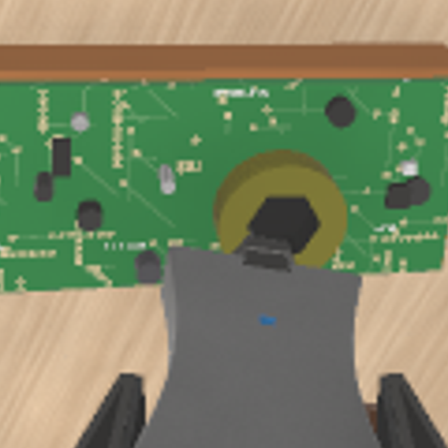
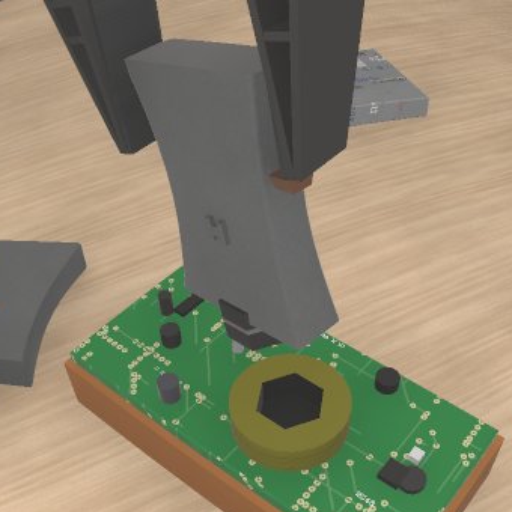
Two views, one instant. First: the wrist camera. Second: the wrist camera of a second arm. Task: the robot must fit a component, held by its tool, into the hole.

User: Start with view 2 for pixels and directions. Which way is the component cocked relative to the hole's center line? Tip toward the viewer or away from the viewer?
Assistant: toward
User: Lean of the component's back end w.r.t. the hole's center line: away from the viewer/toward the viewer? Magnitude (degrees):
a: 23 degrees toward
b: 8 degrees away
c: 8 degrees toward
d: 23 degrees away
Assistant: b
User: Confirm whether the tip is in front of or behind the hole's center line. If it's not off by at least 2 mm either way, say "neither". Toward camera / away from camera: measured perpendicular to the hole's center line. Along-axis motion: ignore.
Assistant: behind
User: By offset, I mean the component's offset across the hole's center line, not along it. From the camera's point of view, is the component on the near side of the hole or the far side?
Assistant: The far side.
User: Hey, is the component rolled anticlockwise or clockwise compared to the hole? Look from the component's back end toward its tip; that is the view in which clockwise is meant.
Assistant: clockwise
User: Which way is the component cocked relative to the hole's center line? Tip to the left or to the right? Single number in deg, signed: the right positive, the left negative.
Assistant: +8
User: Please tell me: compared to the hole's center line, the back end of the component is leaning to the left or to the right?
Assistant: left
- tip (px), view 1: (261, 266)
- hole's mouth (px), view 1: (283, 226)
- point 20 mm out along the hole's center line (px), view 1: (303, 273)
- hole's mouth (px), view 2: (290, 400)
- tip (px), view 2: (262, 328)
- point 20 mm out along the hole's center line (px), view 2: (290, 345)
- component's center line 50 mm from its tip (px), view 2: (220, 128)
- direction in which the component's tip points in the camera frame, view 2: [0.13, 0.72, 0.68]
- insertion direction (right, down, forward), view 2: [-0.01, 0.64, 0.77]
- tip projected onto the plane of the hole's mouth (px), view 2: (265, 379)
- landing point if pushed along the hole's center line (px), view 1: (245, 223)
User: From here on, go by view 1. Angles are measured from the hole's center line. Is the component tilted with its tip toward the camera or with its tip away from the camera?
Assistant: It's tilted 5° with its tip away from the camera.
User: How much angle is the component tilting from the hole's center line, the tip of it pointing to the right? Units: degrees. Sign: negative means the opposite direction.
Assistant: +10
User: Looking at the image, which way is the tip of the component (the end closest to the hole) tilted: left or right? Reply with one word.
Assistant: right
